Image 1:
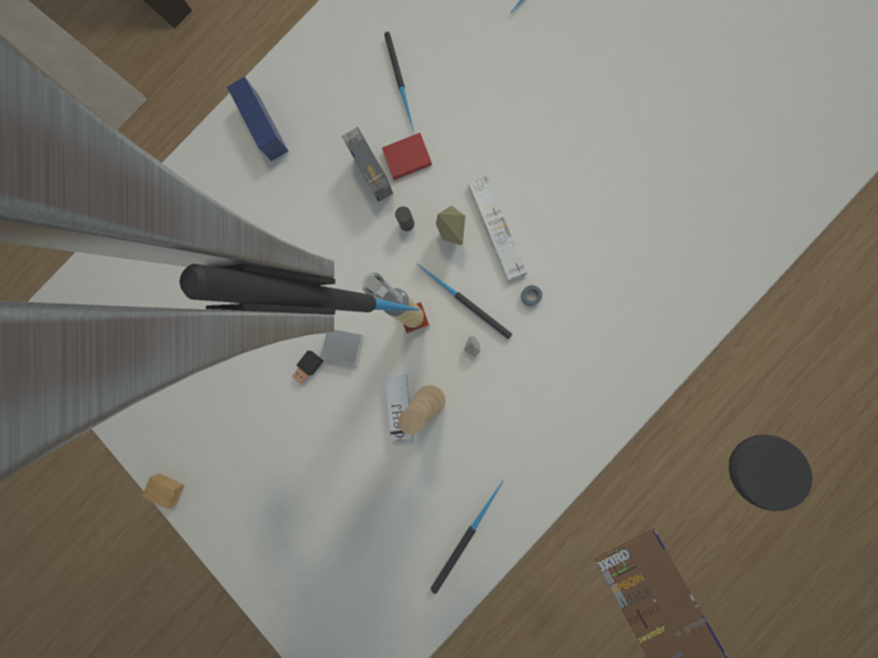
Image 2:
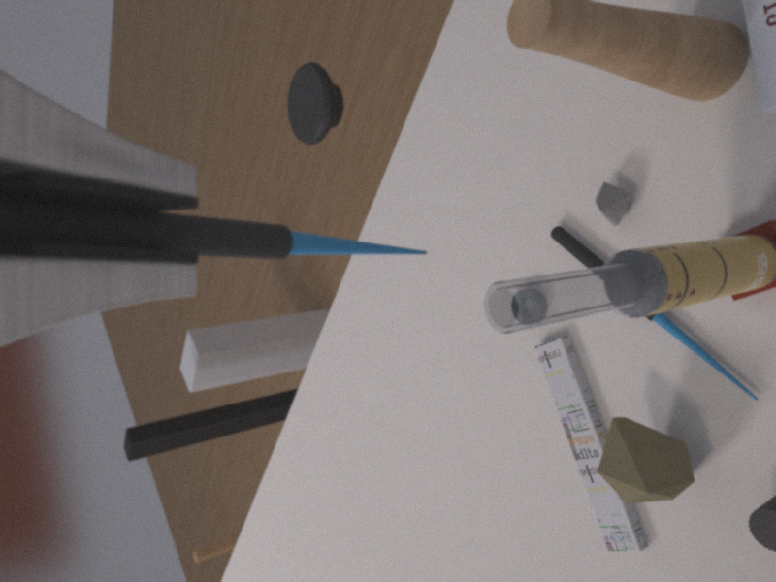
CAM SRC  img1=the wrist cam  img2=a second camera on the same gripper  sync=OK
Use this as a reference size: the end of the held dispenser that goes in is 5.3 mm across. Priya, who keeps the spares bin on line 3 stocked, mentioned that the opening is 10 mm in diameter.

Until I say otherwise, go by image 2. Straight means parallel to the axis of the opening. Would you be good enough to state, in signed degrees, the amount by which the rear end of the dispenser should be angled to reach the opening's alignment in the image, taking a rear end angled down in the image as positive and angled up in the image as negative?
+5°
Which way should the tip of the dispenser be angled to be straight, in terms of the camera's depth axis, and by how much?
Toward the camera, 15°
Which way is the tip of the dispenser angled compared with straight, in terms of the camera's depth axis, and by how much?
Away from the camera, 15°
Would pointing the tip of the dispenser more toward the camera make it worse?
No
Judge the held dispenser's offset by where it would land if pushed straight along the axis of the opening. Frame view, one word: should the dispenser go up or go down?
down
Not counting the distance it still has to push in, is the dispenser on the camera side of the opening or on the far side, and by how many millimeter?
On the far side, 25.2 mm.
